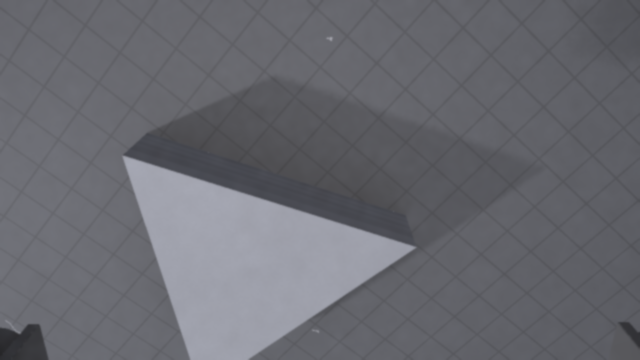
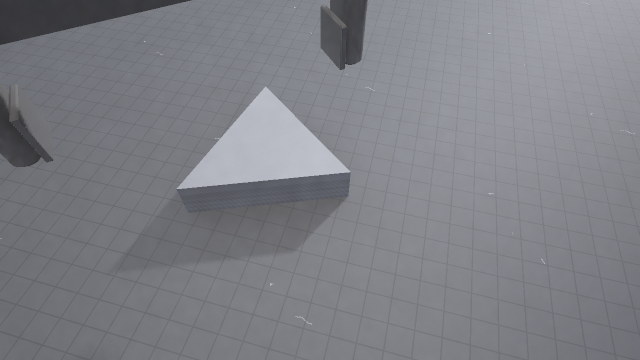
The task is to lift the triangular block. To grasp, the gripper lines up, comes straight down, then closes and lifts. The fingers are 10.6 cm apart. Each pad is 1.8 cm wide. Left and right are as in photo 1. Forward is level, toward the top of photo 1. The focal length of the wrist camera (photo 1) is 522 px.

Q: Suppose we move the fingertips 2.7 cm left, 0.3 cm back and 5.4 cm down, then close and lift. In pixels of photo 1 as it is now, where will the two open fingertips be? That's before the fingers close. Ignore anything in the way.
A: (52, 239) and (417, 237)

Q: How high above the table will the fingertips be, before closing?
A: 1.1 cm

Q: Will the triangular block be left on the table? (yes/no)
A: no
